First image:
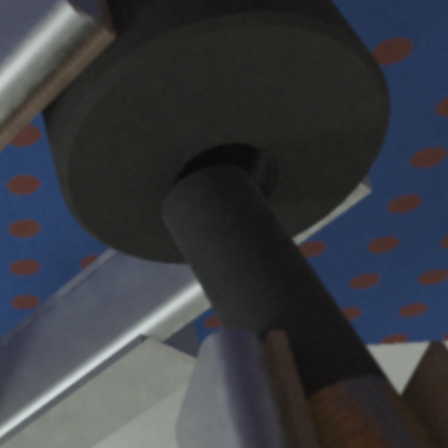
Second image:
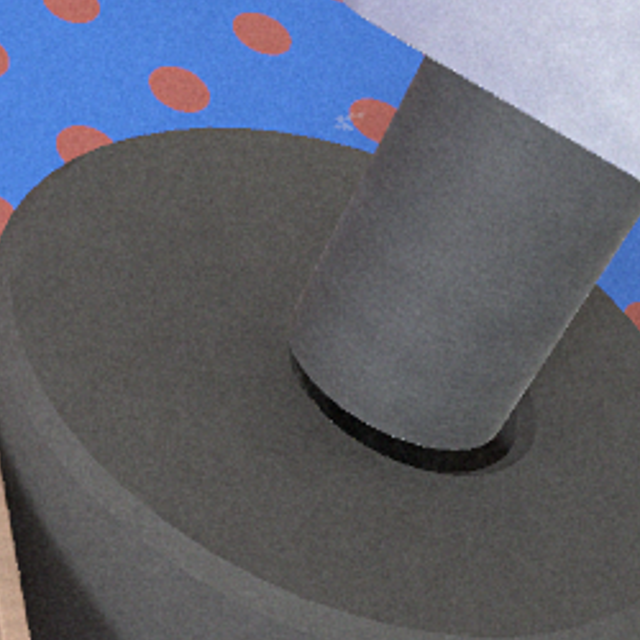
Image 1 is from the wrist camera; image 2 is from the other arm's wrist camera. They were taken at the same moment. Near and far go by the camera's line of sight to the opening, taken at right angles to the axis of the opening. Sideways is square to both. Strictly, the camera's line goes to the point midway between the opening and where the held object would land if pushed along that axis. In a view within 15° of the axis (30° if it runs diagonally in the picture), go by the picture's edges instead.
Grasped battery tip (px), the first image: (206, 198)
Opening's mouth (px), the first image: (225, 183)
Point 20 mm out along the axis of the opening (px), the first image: (269, 282)
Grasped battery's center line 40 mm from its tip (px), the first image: (349, 430)
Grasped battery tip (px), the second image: (389, 371)
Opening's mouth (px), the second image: (408, 377)
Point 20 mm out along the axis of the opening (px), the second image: (510, 170)
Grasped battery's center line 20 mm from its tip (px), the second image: (522, 144)
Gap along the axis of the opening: 3.0 mm
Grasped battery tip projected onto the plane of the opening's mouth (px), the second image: (376, 400)
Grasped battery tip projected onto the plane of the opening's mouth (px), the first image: (200, 184)

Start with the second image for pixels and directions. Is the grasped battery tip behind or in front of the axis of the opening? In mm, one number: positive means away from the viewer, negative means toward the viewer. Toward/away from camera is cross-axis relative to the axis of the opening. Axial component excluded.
-3.7

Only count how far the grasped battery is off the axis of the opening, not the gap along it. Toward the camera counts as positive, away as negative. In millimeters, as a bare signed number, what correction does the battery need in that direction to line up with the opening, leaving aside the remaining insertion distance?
-3.7

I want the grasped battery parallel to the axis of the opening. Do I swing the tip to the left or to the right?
Right

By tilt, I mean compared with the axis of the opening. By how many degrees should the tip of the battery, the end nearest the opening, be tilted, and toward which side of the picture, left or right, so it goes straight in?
3° to the right

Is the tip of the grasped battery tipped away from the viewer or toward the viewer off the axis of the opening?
Toward

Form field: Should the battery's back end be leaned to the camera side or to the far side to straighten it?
The back end should be leaned 8° to the camera side.

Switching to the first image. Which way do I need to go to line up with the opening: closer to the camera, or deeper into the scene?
Deeper into the scene.

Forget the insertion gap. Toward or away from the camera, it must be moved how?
Away from the camera

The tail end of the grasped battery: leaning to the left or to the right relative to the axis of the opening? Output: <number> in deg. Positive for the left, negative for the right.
-7
